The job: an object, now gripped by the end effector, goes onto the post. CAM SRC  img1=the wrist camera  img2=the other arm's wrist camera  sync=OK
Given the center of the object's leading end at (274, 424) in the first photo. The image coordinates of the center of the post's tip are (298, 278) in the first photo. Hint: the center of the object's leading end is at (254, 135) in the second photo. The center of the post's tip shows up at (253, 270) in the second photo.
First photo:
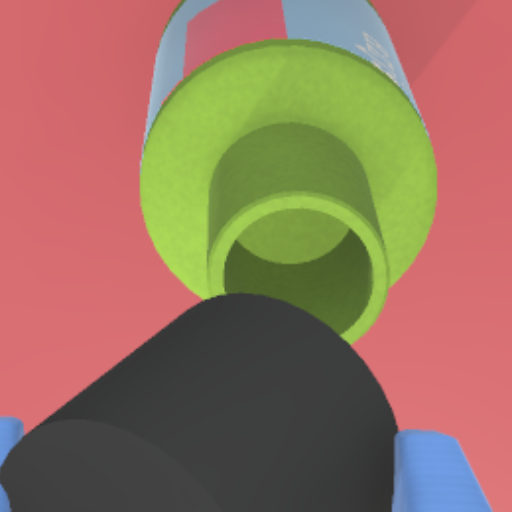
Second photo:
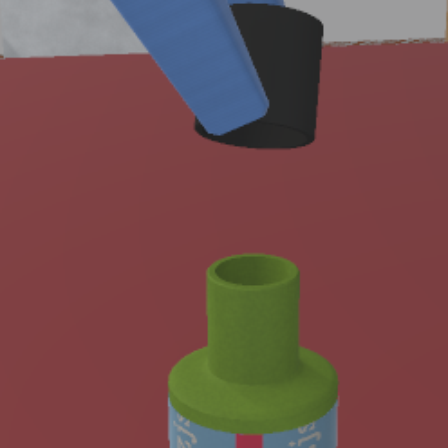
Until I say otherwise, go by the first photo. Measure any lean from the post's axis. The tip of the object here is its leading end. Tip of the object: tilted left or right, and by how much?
Right by 30°

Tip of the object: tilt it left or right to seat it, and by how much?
Left by 30°
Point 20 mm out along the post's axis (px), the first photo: (310, 382)
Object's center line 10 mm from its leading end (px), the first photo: (210, 487)
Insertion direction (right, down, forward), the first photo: [0.05, -0.22, 0.97]
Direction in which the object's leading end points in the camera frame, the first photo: [0.55, -0.20, 0.81]
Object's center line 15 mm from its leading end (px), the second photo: (261, 58)
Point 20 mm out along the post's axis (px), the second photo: (252, 171)
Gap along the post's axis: 26 mm
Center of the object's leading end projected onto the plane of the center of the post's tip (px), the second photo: (254, 263)
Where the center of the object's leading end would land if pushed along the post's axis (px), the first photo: (264, 281)

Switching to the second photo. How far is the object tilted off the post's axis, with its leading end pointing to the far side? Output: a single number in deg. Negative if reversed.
-30
